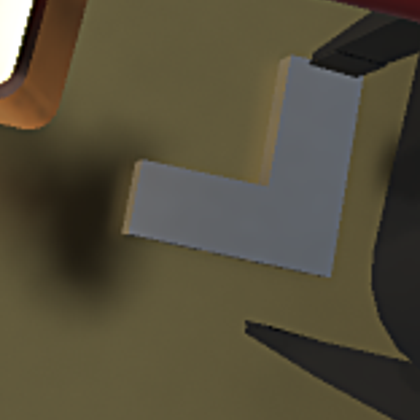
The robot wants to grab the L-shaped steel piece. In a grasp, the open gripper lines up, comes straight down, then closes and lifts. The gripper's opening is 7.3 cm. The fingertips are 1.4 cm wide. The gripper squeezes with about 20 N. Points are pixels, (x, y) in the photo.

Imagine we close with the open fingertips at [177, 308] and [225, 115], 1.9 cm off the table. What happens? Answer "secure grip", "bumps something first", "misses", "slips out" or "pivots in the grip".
misses
